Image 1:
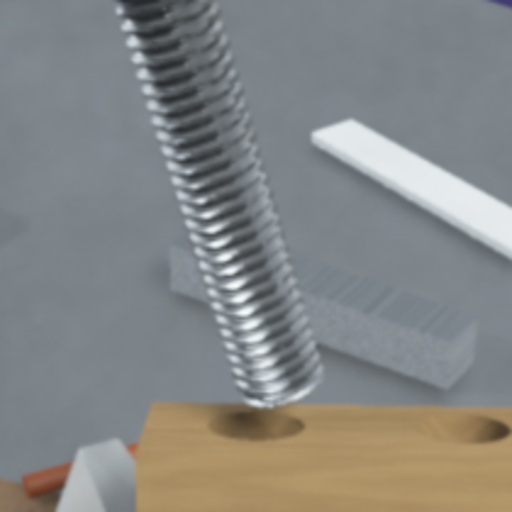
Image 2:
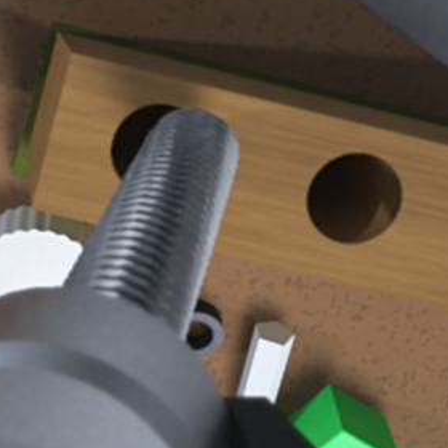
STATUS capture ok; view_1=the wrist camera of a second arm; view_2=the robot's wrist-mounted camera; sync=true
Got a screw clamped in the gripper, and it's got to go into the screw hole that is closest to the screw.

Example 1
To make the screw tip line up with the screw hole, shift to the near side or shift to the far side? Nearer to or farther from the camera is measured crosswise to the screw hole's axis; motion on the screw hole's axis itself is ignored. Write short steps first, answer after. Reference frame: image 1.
Image 1: tip at (281, 385), screw hole at (256, 425)
Image 2: tip at (192, 149), screw hole at (158, 150)
Let g be the gap along the axis, d the offset away from image 1's camera, and s the offset to the right in image 1
s ≈ 5.5 mm
In image 1 it looks 8.9 mm out along the axis: 0.95 g + 0.3 d = 8.9
In image 2 it looks 6.0 mm across the axis (right is positive): 0.77 d + 0.63 s = 6.0
Solving: g = 8.3 mm, d = 3.3 mm
Final answer: near side
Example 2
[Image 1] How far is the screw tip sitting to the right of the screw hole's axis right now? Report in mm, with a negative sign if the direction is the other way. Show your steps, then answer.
Tip at (281, 385), screw hole at (256, 425)
Gap along the axis ≈ 8.4 mm
Pushed straight in, it lands at (281, 421)
Its miss has a component of 25.1 px right
Scale that way ≈ 4.53 px/mm
Offset = 25.1 / 4.53 = 5.5 mm
Final answer: 5.5
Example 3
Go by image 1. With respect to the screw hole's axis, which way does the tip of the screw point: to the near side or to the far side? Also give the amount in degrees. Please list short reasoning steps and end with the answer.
If it were straight, the screw would be seen about 74° from end-on
It's seen about 61° from end-on
Its rear end leans 74 - 61 = 13° to the near side, so its tip points to the far side
Final answer: far side, 13°
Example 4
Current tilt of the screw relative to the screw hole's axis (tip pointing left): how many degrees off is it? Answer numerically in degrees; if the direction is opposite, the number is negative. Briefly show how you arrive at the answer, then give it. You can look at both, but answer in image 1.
Tip at (281, 385)
50 mm back along its center line: (219, 181)
If it were straight, that would be at (284, 158)
The difference has a component of 63.6 px left
At about 4.82 px/mm, that's 63.6 / 4.82 = 13.2 mm
Its rear end leans asin(13.2 / 50) = 15° that way, so its tip points right
Final answer: -15
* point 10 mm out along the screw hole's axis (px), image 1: (256, 382)
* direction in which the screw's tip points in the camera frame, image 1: [0.23, 0.83, 0.50]
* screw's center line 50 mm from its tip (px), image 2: (148, 251)
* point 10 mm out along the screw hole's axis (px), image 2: (164, 159)
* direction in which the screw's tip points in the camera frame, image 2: [0.34, -0.37, 0.86]
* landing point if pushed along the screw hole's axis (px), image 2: (185, 142)
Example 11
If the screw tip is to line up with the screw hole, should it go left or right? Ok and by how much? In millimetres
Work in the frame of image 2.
left, 6.1 mm
